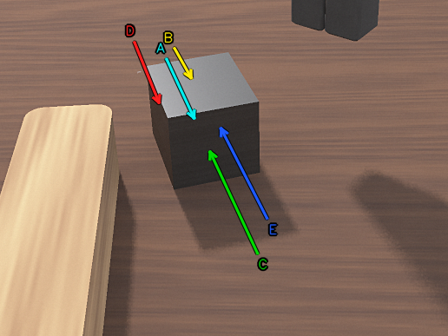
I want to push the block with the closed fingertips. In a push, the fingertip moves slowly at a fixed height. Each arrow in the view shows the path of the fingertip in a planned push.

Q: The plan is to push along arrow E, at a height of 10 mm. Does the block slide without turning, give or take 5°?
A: No.
